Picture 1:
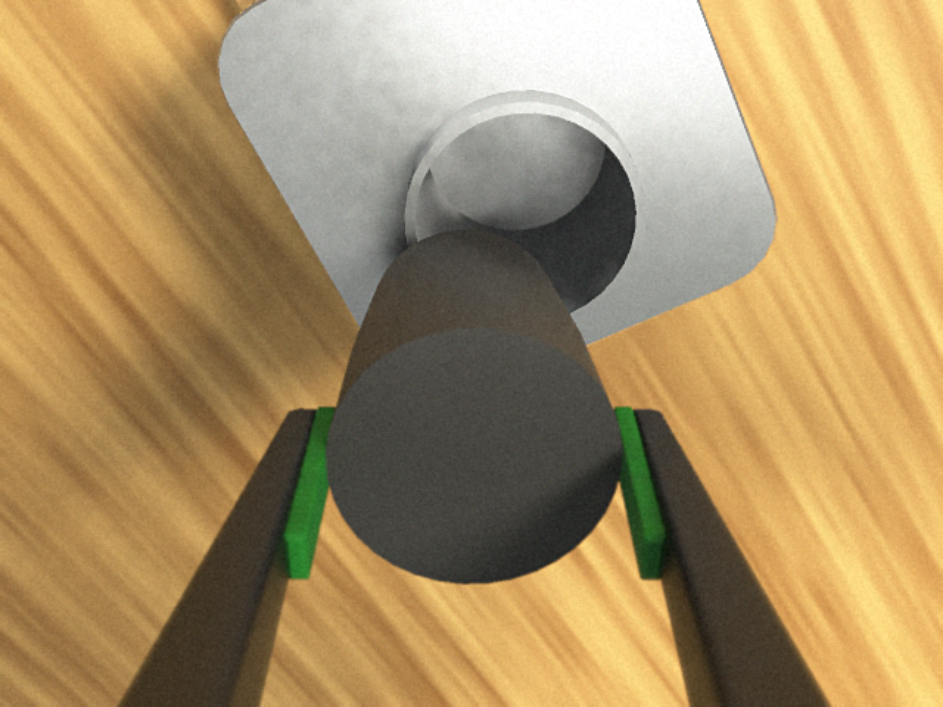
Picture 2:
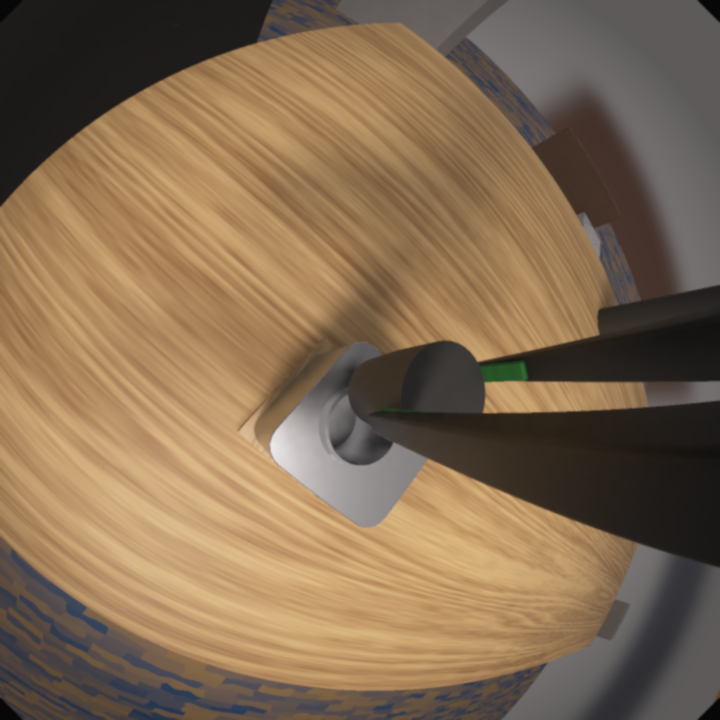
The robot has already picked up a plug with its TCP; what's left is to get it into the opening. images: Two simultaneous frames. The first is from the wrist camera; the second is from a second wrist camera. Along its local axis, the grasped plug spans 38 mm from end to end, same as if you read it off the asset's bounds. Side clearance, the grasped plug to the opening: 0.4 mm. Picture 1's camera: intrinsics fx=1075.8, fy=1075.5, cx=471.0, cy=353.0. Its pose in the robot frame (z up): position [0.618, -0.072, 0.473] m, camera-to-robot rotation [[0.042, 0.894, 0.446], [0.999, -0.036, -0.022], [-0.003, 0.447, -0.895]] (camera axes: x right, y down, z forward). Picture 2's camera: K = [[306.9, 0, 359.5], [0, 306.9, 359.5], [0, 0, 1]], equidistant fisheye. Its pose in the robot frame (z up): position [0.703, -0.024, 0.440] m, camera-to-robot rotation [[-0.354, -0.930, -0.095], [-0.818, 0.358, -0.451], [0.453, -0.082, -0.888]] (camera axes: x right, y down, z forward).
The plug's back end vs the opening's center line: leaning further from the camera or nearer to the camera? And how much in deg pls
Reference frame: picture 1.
1° nearer
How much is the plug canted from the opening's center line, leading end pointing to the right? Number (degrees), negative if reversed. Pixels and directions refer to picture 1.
-2
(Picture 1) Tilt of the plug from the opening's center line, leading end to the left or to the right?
left
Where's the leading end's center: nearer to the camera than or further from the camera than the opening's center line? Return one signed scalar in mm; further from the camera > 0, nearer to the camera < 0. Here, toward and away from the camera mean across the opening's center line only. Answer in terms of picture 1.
11.4
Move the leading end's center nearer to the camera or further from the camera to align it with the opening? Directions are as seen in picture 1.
nearer
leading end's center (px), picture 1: (464, 318)
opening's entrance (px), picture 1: (525, 222)
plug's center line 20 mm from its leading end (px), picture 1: (469, 385)
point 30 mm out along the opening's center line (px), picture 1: (536, 316)
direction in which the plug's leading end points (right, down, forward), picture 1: [-0.03, -0.42, 0.91]
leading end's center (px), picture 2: (379, 391)
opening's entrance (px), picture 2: (364, 427)
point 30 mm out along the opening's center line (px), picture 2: (412, 438)
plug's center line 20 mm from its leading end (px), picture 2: (410, 394)
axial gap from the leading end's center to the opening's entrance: 4.9 mm
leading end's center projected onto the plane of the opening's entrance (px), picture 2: (372, 391)
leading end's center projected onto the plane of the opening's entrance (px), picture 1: (465, 303)
